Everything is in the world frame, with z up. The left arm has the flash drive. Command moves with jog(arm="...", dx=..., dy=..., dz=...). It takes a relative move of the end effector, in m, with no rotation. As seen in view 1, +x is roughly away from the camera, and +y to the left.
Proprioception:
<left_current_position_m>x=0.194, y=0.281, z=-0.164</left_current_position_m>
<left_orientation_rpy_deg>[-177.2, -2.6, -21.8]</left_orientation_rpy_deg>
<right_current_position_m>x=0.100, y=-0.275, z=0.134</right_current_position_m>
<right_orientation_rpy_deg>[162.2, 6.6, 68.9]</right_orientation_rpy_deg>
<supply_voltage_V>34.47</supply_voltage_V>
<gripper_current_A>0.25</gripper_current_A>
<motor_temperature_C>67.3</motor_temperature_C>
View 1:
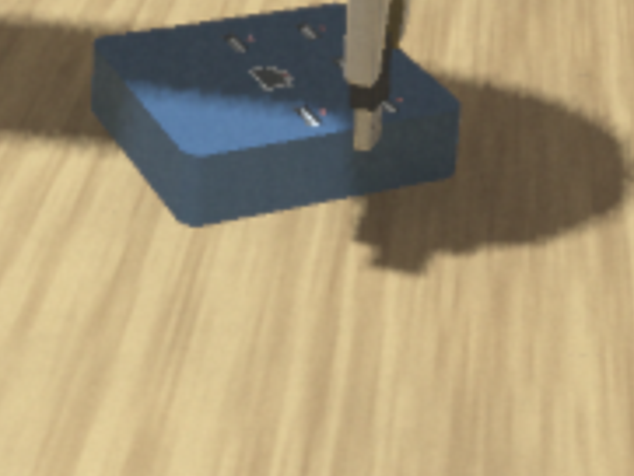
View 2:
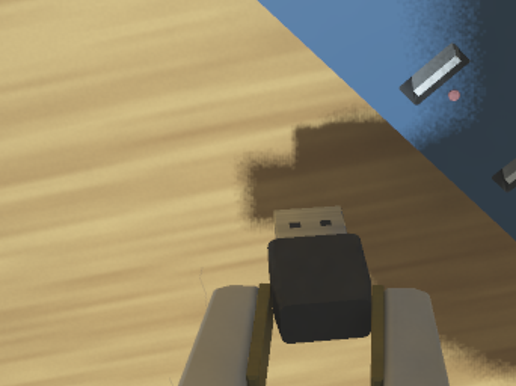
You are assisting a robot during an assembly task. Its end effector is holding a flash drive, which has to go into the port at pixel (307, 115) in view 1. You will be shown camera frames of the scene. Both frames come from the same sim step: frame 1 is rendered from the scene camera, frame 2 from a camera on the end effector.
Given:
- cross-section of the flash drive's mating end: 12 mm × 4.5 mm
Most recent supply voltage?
34.47 V
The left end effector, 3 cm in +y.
jog(arm="left", dx=0.000, dy=0.030, dz=0.000)
